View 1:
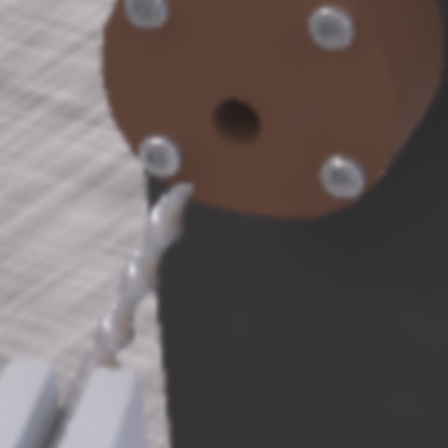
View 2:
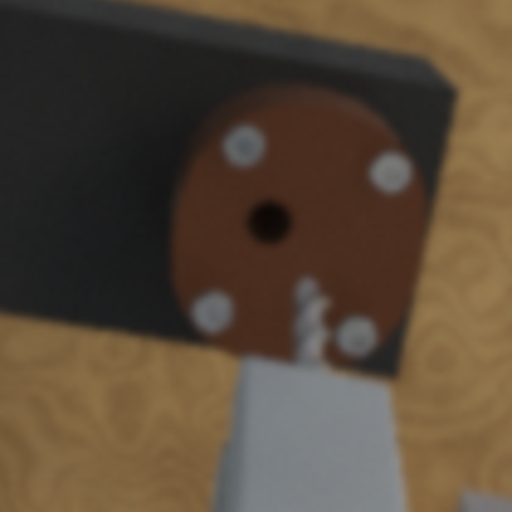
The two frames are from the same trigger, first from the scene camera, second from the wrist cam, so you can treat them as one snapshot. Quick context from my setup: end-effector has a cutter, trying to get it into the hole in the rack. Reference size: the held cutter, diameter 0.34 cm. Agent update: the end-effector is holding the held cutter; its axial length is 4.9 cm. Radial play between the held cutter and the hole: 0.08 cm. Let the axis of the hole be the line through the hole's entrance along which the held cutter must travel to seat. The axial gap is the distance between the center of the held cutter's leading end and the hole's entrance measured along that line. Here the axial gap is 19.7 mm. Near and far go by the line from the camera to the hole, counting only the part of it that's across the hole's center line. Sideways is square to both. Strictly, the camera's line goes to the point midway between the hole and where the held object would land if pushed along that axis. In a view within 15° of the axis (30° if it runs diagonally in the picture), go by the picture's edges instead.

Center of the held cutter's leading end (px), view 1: (179, 193)
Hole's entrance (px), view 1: (236, 122)
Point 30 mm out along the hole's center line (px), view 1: (119, 279)
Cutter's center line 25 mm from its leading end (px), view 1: (108, 349)
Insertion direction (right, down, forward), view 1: [0.37, -0.44, 0.82]
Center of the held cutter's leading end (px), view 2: (312, 292)
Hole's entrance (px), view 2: (269, 222)
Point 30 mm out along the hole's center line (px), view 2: (289, 292)
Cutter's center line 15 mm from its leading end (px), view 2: (312, 348)
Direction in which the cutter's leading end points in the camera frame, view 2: [-0.02, -0.34, 0.94]
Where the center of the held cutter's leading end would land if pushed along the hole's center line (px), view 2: (297, 247)
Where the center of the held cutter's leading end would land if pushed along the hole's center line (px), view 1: (255, 92)
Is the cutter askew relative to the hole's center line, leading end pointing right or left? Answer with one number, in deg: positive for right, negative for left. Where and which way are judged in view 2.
5
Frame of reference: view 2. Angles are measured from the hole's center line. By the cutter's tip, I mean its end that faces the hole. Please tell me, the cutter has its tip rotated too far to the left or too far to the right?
Too far to the right.
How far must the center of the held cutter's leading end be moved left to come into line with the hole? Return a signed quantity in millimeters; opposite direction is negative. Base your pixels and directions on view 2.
3.0
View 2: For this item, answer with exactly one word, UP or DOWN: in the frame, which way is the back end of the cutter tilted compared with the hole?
DOWN
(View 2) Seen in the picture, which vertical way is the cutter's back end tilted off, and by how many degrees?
Down, 5°
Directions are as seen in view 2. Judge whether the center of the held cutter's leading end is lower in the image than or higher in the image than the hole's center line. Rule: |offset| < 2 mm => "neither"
Lower
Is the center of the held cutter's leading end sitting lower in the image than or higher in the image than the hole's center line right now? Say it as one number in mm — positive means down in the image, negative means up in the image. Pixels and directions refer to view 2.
2.8
